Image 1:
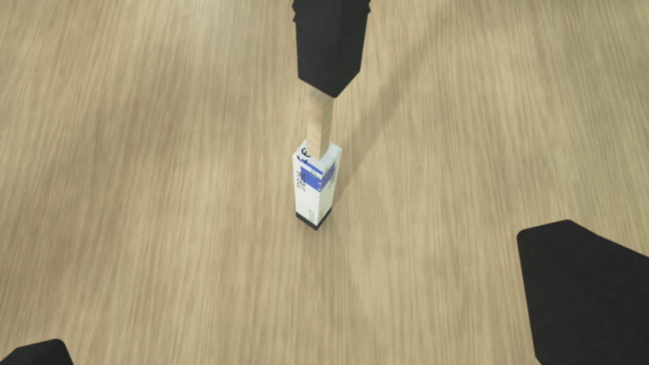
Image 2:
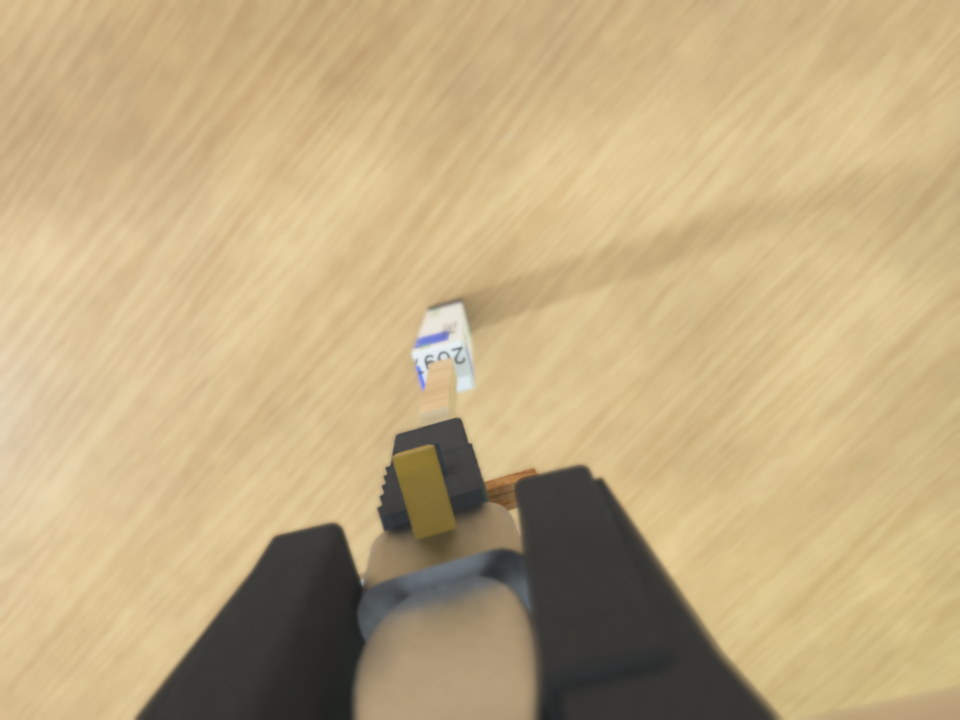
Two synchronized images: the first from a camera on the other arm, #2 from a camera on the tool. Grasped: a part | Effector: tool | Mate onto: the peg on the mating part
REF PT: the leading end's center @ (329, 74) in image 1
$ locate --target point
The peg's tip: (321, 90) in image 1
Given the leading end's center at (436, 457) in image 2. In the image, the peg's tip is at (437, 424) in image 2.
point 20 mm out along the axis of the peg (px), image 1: (324, 38)
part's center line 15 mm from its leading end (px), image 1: (331, 23)
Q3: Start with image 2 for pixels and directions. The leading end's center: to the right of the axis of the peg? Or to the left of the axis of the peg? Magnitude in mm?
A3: 0 mm
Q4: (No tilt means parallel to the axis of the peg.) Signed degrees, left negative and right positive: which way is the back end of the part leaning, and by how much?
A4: +3°
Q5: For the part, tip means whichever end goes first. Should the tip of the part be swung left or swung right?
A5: It should be swung right.
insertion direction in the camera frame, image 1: [-0.03, 0.35, 0.93]
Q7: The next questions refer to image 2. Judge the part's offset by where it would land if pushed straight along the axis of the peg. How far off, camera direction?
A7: 2 mm too far from the camera.
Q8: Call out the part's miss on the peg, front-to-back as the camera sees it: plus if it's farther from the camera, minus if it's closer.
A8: +2 mm
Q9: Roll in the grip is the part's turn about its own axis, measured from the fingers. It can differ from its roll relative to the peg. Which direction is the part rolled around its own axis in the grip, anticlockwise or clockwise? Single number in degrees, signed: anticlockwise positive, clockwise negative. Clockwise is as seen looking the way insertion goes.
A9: 0
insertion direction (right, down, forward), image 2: [-0.03, -0.23, 0.97]
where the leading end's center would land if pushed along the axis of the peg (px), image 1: (327, 96)
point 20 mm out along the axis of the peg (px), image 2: (431, 472)
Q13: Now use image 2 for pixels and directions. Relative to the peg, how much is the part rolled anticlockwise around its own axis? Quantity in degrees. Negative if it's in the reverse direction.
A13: 0
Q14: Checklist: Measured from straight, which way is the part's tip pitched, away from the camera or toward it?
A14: The tip is pitched 7° away from the camera.
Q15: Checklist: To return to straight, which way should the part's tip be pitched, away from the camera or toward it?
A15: The tip should be pitched 7° toward the camera.
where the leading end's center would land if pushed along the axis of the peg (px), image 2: (438, 436)
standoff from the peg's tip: 9 mm
